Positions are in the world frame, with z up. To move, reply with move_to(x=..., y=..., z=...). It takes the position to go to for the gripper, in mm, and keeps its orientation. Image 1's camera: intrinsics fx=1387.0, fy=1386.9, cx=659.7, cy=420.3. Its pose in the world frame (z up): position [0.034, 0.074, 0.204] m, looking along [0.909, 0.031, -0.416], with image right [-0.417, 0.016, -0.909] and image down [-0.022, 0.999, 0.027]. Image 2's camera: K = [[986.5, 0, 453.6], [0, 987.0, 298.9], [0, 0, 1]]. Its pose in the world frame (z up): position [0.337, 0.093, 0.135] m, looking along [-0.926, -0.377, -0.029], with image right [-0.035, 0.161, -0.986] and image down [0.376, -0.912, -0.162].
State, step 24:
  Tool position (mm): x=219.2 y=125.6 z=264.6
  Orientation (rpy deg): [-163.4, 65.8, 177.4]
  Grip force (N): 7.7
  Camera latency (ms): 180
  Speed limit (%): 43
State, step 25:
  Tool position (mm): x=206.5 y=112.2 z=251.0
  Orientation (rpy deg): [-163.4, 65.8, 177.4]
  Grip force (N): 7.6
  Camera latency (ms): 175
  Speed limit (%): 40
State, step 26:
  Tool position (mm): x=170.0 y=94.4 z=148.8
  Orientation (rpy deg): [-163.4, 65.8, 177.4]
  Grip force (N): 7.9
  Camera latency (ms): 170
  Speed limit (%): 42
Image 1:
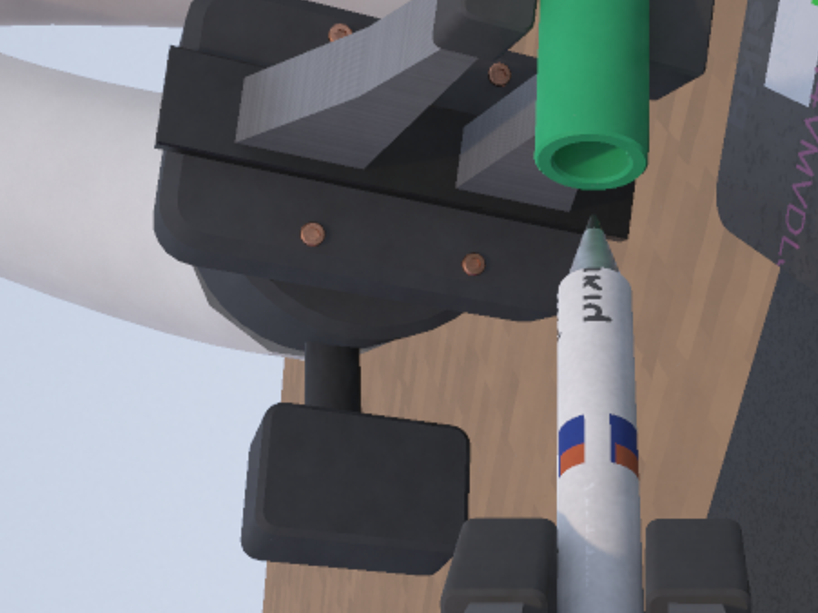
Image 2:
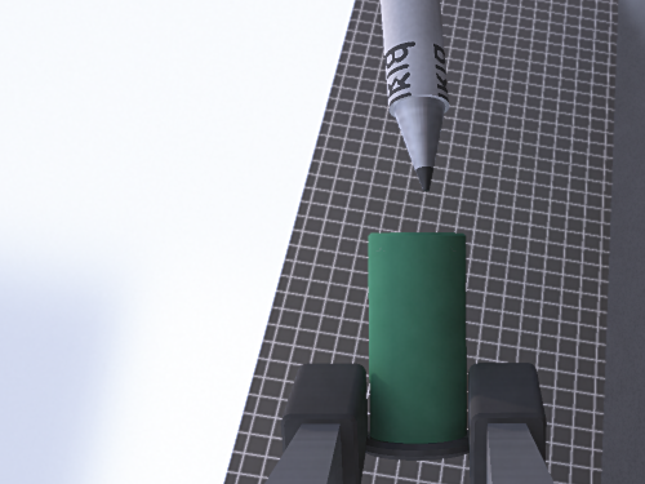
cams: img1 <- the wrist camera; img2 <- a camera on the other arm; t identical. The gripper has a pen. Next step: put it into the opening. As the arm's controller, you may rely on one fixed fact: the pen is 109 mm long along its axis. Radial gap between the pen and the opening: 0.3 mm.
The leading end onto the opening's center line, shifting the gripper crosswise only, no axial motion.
move_to(x=167.4, y=93.2, z=150.2)
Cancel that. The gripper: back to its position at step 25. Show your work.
Now at x=170.0 y=94.4 z=148.8
Move by x=36.5 y=17.8 z=102.2
x: 170.0 + 36.5 = 206.5
y: 94.4 + 17.8 = 112.2
z: 148.8 + 102.2 = 251.0
Final answer: move_to(x=206.5, y=112.2, z=251.0)
